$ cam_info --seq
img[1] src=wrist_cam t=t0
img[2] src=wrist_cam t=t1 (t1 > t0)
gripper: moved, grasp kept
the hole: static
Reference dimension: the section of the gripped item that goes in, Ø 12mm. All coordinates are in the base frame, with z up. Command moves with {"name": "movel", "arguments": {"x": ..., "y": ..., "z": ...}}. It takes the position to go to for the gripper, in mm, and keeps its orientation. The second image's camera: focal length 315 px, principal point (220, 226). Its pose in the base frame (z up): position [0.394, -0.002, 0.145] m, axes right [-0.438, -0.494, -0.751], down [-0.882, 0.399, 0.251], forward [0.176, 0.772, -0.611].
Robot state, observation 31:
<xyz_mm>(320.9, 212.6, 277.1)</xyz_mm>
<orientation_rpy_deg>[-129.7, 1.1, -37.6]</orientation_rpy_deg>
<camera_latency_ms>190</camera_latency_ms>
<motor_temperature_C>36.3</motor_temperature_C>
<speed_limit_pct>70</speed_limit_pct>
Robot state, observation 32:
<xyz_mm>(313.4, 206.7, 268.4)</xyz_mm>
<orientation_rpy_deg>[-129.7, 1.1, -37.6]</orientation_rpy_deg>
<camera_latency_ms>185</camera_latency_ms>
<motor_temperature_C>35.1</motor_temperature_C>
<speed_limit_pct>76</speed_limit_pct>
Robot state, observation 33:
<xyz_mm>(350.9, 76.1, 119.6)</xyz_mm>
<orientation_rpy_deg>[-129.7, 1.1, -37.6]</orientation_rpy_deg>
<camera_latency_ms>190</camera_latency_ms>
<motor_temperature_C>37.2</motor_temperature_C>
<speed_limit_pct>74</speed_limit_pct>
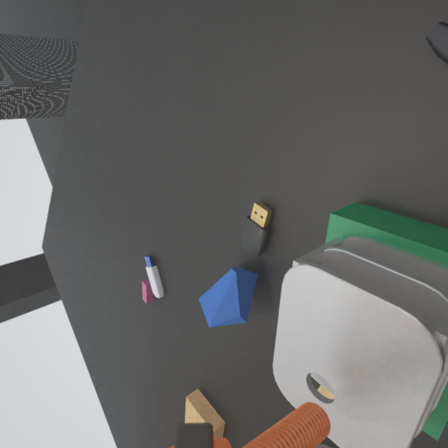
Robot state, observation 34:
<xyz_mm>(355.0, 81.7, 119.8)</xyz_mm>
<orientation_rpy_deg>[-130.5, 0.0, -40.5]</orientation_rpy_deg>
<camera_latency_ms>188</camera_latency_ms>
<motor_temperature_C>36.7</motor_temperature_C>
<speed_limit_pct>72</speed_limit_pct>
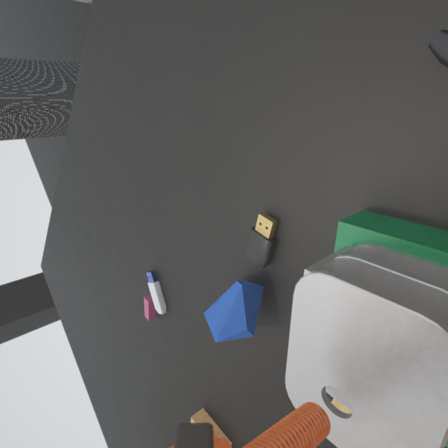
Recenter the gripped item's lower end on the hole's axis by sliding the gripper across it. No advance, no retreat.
{"name": "movel", "arguments": {"x": 353.8, "y": 81.3, "z": 119.8}}

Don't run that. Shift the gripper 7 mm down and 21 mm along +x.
{"name": "movel", "arguments": {"x": 376.0, "y": 81.7, "z": 112.8}}
